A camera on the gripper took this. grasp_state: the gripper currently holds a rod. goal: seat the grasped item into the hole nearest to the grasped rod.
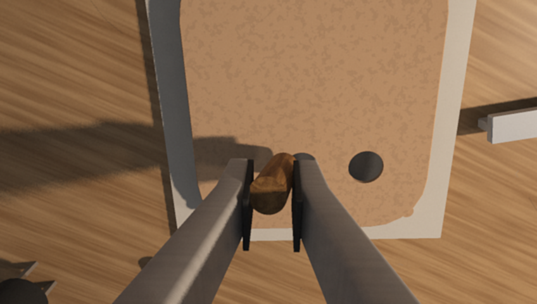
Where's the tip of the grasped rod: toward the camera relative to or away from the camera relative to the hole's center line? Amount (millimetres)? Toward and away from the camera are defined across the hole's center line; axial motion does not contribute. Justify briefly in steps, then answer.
Leading end at [283, 167], hole at [301, 168]
Gap along the axis ≈ 7.2 mm
Pushed straight in, it lands at [283, 159]
Its miss has a component of 11.3 px toward the camera
Scale that way ≈ 2.56 px/mm
Offset = 11.3 / 2.56 = 4.4 mm
Answer: Toward, 4.4 mm

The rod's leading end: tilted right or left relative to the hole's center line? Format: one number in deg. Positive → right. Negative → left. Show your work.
Leading end at [283, 167]
30 mm back along its center line: [269, 191]
If it were straight, that would be at [284, 211]
The difference has a component of 13.1 px left
At about 3.77 px/mm, that's 13.1 / 3.77 = 3.5 mm
Its rear end leans asin(3.5 / 30) = 7° that way, so its leading end points right
Answer: 7

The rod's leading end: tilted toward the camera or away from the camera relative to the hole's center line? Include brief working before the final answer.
Leading end at [283, 167]
30 mm back along its center line: [269, 191]
If it were straight, that would be at [284, 211]
The difference has a component of 19.6 px toward the camera
At about 3.35 px/mm, that's 19.6 / 3.35 = 5.9 mm
Its rear end leans asin(5.9 / 30) = 11° that way, so its leading end points away from the camera
Answer: Away

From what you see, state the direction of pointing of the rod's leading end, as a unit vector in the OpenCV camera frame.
[0.16, -0.18, 0.97]

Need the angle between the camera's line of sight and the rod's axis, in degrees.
14 deg

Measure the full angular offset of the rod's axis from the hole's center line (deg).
13 deg

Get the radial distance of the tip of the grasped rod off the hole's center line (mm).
7.7 mm
